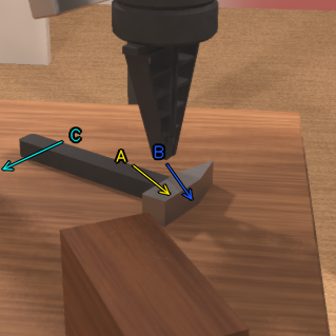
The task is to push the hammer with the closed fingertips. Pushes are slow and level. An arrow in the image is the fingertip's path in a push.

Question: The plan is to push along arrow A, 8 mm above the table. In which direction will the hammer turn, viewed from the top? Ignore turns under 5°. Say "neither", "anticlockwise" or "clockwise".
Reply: anticlockwise
